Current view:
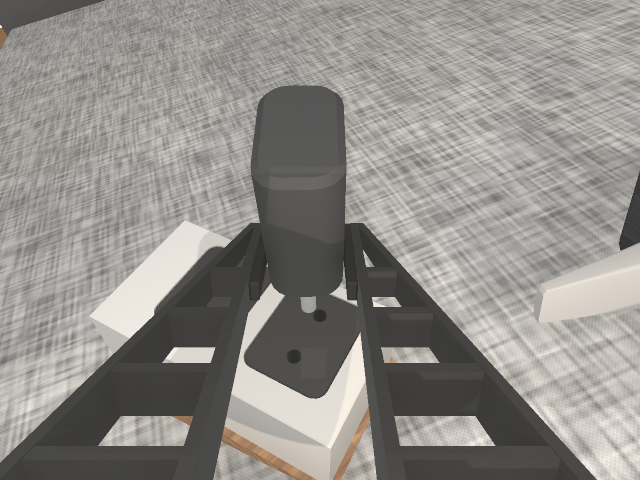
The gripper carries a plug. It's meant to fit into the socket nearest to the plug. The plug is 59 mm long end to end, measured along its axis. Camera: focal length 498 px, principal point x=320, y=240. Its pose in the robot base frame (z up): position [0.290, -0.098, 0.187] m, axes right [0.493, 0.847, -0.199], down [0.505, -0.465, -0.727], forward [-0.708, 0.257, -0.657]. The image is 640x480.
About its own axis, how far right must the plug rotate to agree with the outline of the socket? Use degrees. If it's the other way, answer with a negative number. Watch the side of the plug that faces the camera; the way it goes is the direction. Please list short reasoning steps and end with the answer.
Across its tip, its midline runs from x=302, y=280 to x=316, y=280
Matched to the socket, that would run from x=303, y=277 to x=315, y=282
So it's rolled about 28° right
Final answer: -28
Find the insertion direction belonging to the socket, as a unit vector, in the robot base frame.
[-0.19, -0.12, -0.97]
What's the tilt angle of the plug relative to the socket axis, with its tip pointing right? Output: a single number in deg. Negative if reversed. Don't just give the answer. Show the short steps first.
Tip at x=309, y=280
50 mm back along its center line: x=301, y=160
If it were straight, that would be at x=305, y=150
The difference has a component of 4.8 px left
At about 4.36 px/mm, that's 4.8 / 4.36 = 1.1 mm
Its rear end leans asin(1.1 / 50) = 1° that way, so its tip points right
Final answer: +1
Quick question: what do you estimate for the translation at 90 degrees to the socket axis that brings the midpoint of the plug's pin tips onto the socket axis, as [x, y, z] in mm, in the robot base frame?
[-1.2, -0.7, 0.3]
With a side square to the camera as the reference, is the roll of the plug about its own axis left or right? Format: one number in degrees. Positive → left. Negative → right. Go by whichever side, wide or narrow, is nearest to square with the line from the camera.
+4
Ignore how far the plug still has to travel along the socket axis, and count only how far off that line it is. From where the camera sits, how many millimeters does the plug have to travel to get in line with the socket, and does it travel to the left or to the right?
1.2 mm, to the left
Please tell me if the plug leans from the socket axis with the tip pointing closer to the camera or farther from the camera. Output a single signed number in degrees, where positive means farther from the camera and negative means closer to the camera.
+4
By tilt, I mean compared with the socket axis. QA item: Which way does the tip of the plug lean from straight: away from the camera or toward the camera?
The tip leans 4° away from the camera.
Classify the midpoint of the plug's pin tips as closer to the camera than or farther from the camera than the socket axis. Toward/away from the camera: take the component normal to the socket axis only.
closer
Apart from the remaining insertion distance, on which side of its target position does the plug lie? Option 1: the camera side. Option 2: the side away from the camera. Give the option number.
1
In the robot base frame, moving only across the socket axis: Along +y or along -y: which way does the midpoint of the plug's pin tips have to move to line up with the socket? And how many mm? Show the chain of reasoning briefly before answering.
Move right ≈ -1.2 mm, along [0.46, 0.87, -0.19]
Move farther from the camera ≈ 0.8 mm, along [-0.87, 0.48, 0.12]
y: -1.2 × 0.87 + 0.8 × 0.48 = -0.7 mm
Final answer: -y, 0.7 mm
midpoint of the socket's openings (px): x=307, y=335
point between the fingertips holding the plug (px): x=306, y=230
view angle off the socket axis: 31°
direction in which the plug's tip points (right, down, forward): [0.02, 0.61, 0.79]
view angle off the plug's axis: 33°
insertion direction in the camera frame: [0.00, 0.66, 0.75]
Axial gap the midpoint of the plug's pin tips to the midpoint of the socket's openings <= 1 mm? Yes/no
no
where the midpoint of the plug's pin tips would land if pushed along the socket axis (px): x=310, y=337
